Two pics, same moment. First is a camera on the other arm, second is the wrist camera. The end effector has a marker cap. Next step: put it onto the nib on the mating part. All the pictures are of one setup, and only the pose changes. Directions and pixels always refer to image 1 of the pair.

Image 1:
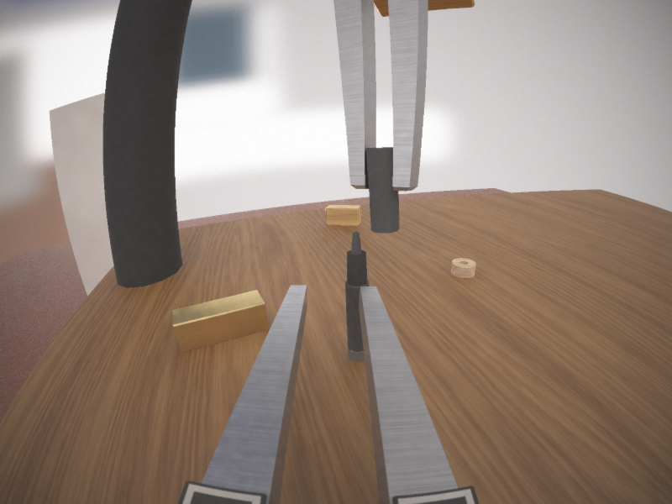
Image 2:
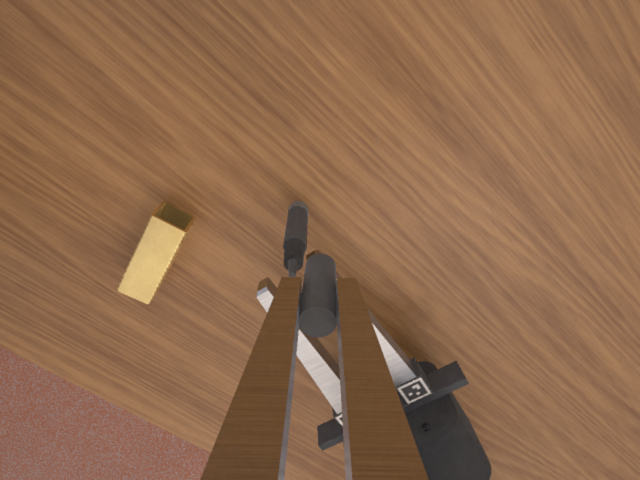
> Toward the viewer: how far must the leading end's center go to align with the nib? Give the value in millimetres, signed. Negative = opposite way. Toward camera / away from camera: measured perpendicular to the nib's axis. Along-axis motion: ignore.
-0.4

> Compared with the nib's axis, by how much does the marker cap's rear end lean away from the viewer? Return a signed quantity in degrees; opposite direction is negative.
2

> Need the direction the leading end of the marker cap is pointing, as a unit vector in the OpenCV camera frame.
[0.08, 0.94, 0.33]

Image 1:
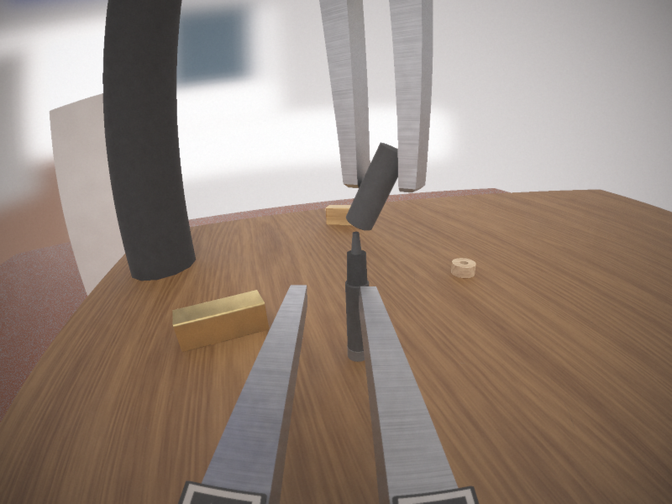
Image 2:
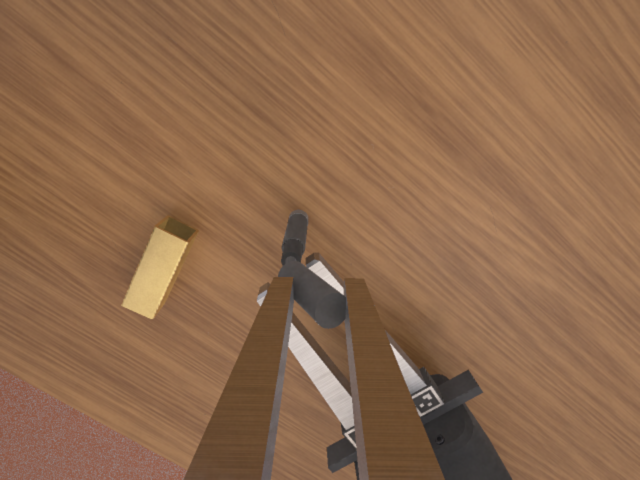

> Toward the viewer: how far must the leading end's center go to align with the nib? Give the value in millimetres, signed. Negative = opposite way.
-0.7

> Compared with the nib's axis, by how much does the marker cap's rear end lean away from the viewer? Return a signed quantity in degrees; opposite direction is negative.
-9

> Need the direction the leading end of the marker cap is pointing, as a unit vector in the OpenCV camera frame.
[-0.37, 0.79, 0.49]

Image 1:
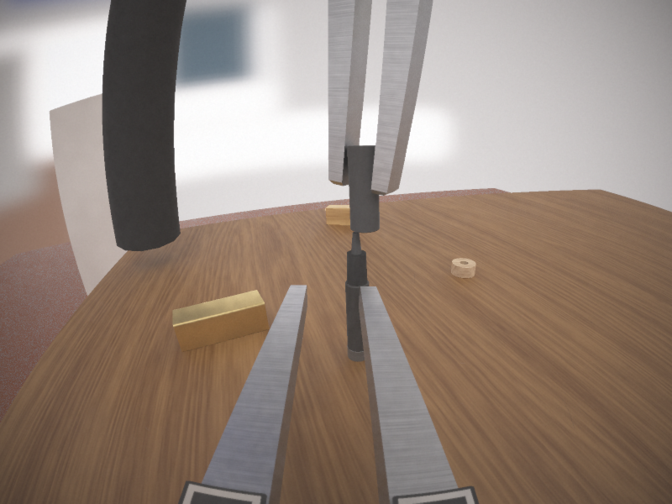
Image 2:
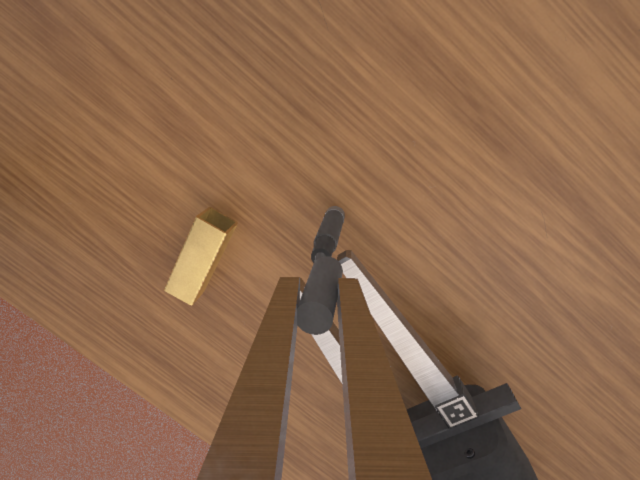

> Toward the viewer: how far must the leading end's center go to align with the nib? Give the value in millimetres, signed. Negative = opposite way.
-2.2

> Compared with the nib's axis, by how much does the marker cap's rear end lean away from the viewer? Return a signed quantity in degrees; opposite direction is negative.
0

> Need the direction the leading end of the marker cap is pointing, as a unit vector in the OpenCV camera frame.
[0.05, 0.93, 0.37]

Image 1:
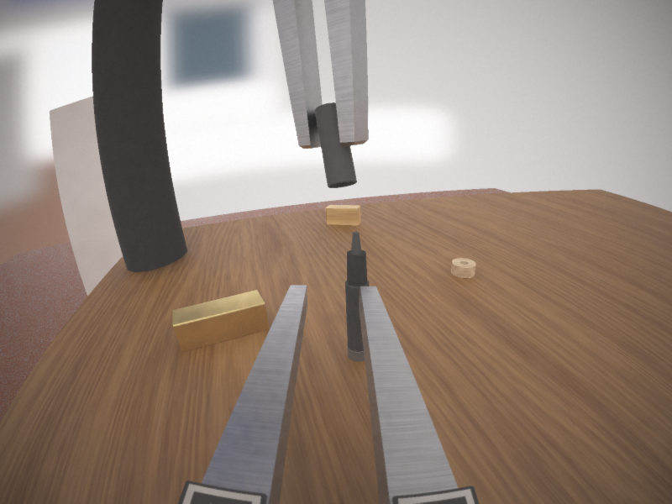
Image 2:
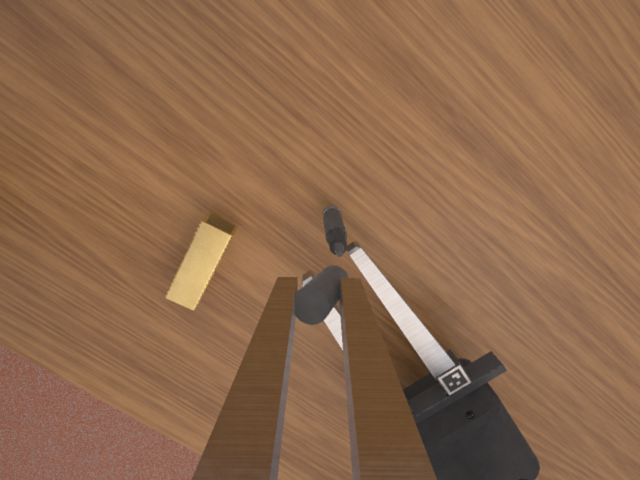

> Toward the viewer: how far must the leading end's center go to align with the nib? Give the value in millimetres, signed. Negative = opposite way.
-0.3

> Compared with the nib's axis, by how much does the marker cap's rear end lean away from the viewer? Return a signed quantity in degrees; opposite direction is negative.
19

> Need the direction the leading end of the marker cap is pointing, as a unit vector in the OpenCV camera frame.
[0.17, 0.99, 0.05]

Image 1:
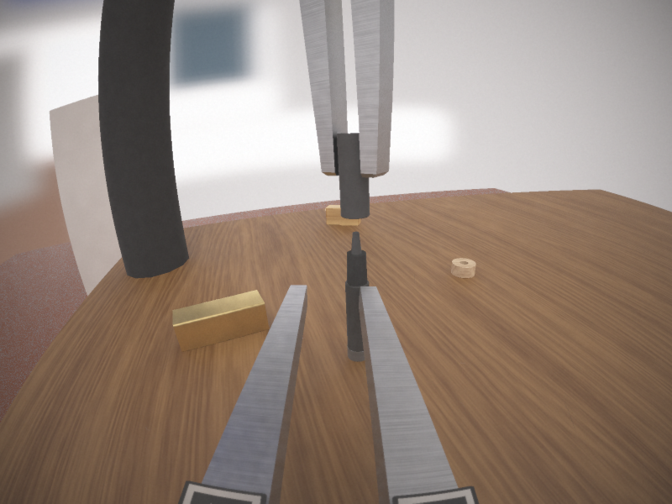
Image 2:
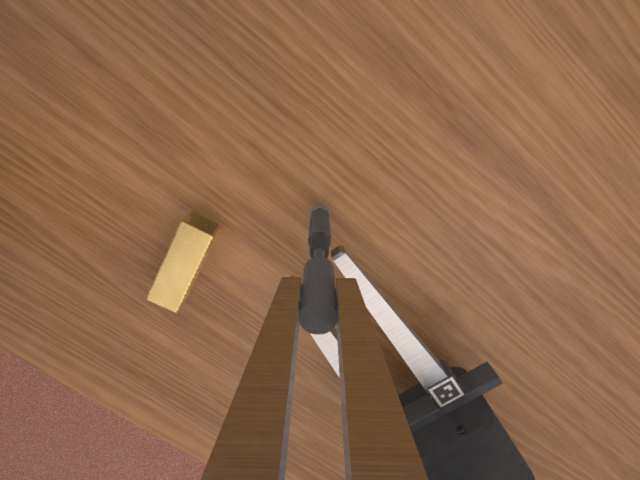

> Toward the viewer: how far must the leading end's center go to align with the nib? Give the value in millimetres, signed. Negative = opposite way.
0.0

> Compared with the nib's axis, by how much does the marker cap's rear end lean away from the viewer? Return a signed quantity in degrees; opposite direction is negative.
0

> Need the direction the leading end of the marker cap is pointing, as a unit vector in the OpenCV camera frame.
[0.05, 0.93, 0.37]
